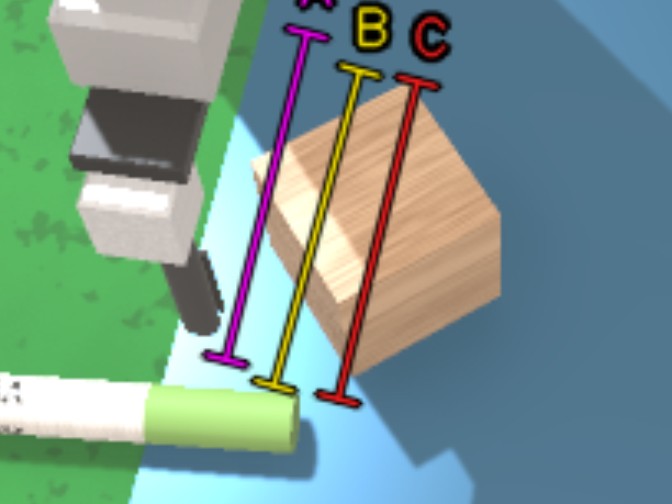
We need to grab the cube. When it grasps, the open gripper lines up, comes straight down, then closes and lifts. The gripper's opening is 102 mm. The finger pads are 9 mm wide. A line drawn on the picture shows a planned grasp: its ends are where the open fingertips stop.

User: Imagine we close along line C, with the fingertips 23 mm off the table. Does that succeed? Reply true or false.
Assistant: true
